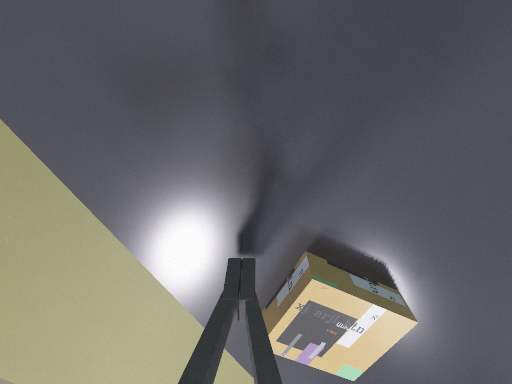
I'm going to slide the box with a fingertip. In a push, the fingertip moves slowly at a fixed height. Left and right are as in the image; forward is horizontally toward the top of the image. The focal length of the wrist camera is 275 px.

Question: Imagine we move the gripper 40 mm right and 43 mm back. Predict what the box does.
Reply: It slides, and turns counterclockwise by about 20° (seen from above).
